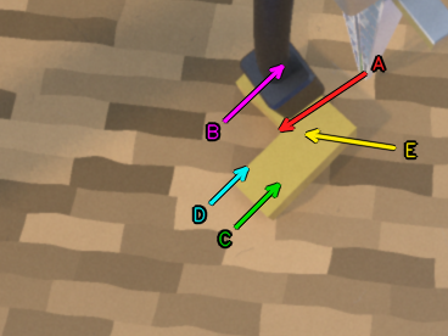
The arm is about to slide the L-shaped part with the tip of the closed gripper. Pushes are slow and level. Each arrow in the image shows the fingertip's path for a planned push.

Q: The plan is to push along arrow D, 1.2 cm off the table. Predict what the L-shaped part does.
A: It slides along with almost no turn.
